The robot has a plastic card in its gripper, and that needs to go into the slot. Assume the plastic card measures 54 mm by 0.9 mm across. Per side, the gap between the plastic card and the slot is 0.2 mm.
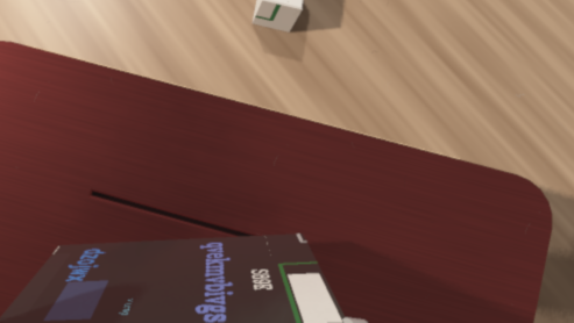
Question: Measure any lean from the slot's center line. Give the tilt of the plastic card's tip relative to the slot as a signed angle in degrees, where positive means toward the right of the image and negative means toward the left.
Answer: +3.0°
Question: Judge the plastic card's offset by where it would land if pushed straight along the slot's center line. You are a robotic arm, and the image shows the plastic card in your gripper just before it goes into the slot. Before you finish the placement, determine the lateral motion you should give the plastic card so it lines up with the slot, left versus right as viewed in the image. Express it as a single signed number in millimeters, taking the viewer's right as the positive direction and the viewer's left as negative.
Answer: +4.8 mm
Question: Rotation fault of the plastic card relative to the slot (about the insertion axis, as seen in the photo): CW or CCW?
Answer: CCW
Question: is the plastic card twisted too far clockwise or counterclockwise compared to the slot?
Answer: counterclockwise
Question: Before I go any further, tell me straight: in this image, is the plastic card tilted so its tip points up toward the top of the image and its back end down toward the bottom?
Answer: Yes
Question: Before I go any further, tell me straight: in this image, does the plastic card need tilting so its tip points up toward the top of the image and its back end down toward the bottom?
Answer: No
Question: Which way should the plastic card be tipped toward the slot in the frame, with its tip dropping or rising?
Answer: dropping
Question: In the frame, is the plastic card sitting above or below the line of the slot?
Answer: Below
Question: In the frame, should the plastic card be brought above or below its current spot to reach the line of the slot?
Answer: Above
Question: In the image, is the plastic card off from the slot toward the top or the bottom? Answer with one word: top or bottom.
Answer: bottom
